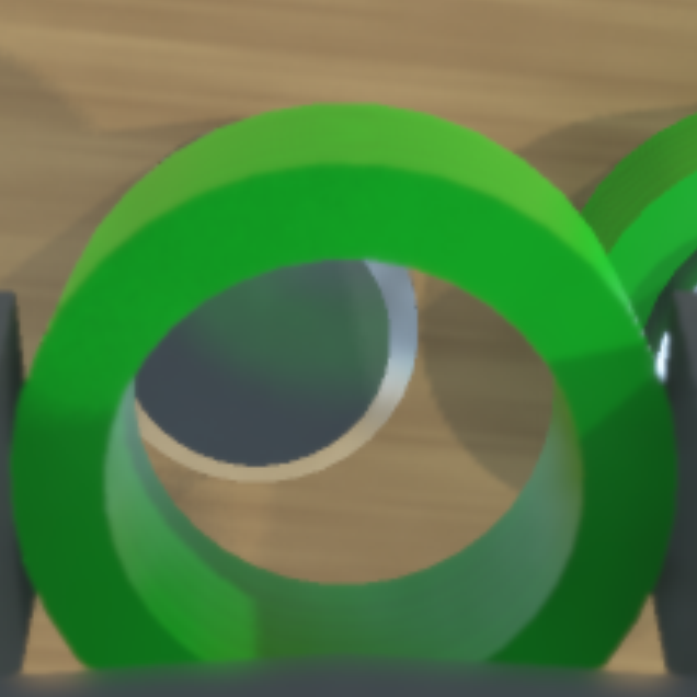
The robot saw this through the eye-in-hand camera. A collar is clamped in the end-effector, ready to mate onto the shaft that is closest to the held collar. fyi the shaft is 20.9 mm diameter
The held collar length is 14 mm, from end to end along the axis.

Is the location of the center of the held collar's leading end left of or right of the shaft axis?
Right
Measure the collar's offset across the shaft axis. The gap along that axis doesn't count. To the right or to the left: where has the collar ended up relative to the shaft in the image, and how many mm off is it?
To the right, 5.3 mm
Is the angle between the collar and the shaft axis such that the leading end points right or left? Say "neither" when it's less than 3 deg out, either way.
neither
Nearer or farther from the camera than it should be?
nearer
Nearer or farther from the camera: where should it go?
farther
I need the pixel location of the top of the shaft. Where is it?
(254, 339)
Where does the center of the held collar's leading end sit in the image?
(343, 392)
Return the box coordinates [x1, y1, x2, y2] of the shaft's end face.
[118, 207, 390, 466]
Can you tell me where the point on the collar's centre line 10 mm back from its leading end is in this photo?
(343, 461)
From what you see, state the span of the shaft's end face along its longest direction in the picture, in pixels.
272
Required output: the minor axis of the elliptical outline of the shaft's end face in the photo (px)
257
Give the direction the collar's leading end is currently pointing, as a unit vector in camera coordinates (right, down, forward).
[0.00, -0.34, 0.94]
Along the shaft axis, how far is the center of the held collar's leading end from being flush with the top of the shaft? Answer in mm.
22.2 mm
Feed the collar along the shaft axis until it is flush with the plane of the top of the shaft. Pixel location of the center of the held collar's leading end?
(343, 275)
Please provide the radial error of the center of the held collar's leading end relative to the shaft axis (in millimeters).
7.0
